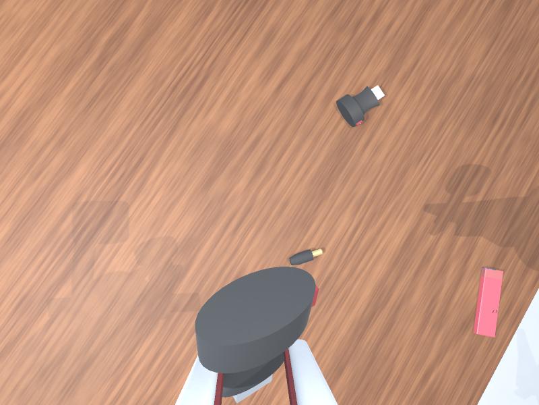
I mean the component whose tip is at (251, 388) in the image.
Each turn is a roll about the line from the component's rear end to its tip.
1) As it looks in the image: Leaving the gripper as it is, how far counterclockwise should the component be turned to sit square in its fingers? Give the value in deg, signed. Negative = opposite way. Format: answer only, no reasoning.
-31

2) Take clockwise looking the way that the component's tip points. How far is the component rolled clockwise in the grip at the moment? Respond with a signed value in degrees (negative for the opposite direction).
-31

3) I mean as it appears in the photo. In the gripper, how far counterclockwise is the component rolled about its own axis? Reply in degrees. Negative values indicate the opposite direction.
31
